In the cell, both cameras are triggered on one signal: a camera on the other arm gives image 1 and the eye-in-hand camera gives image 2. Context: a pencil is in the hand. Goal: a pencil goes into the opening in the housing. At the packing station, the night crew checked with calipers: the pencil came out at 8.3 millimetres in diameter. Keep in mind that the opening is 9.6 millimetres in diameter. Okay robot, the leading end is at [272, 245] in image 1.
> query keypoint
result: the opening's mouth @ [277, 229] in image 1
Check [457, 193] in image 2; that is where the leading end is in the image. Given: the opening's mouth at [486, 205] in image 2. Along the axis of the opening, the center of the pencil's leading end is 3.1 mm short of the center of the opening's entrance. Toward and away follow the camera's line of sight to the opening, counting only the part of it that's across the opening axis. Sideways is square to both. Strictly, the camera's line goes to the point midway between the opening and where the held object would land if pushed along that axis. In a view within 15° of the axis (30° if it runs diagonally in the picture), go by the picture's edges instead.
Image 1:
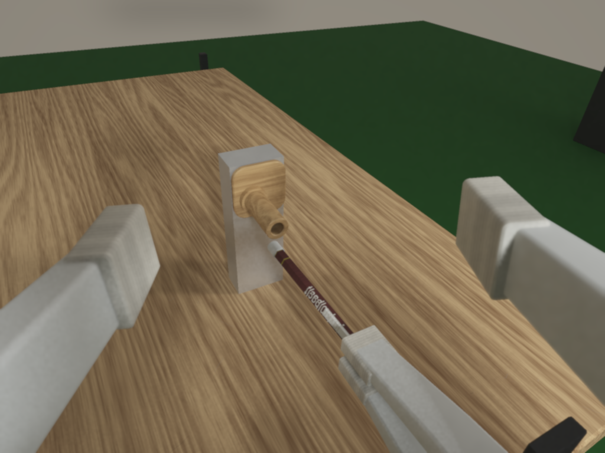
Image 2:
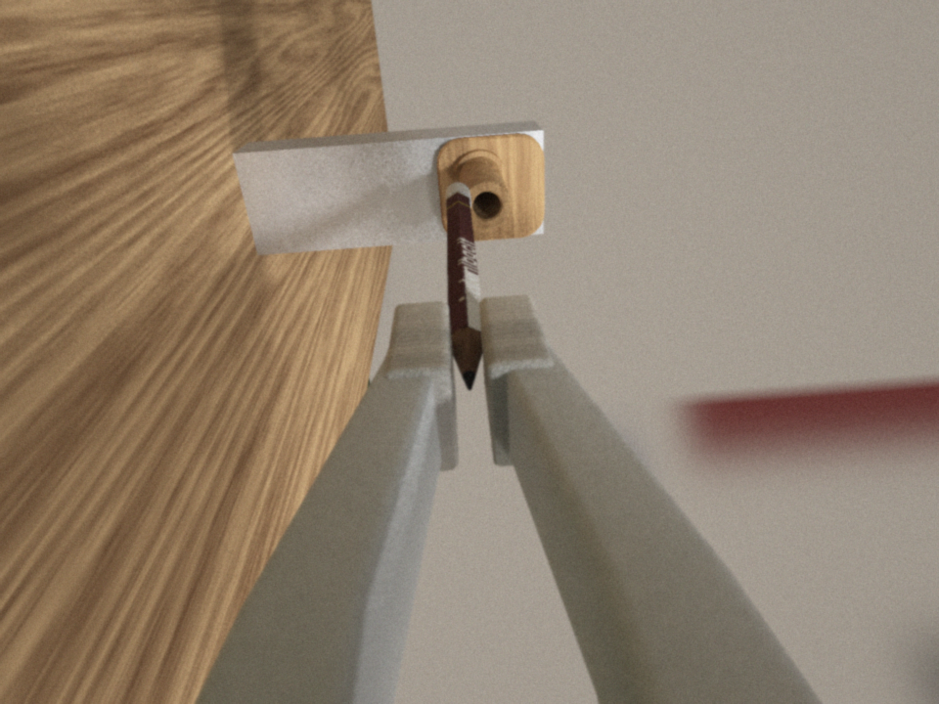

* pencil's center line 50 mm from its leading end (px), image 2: [461, 252]
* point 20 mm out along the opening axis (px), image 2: [491, 223]
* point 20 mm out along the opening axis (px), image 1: [290, 245]
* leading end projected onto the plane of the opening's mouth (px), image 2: [457, 191]
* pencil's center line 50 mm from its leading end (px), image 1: [310, 290]
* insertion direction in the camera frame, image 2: [-0.04, -0.49, 0.87]
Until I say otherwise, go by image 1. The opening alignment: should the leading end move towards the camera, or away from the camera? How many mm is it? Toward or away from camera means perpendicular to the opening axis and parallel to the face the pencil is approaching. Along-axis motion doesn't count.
towards, 5.7 mm
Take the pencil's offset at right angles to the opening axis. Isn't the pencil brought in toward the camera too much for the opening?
No
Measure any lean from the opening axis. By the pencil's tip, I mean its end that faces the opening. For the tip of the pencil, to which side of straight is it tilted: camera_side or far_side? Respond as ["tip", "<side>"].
["tip", "camera_side"]
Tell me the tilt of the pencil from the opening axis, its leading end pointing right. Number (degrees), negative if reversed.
-2
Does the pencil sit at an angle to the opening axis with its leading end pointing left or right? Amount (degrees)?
left, 2°
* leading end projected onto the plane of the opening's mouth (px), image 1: [270, 242]
